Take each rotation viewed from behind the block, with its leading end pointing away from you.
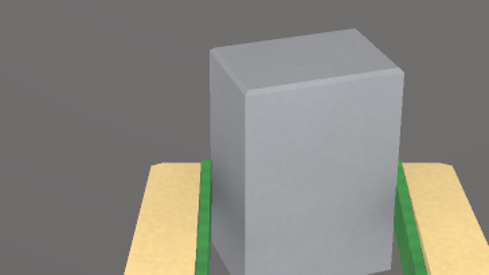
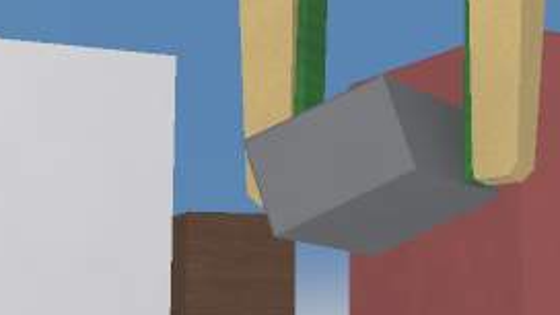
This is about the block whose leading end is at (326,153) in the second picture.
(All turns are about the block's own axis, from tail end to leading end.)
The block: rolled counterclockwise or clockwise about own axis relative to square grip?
clockwise
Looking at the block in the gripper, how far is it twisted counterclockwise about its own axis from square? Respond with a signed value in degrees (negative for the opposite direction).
-19
